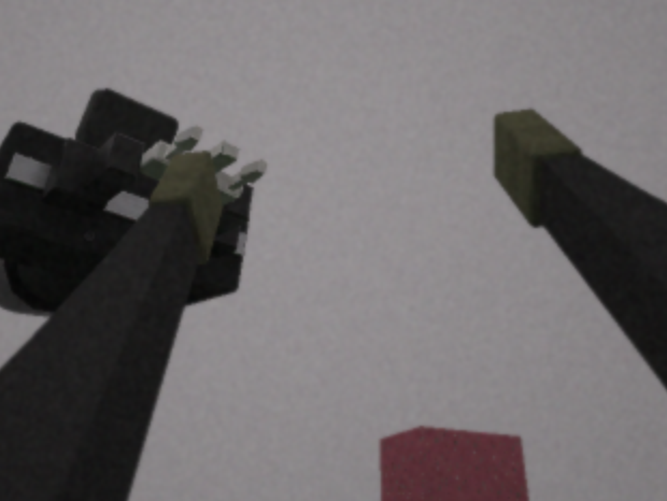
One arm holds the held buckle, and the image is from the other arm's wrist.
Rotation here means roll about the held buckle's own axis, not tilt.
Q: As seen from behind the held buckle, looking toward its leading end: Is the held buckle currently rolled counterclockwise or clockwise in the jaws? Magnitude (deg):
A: 4 deg counterclockwise

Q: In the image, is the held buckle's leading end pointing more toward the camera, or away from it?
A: toward
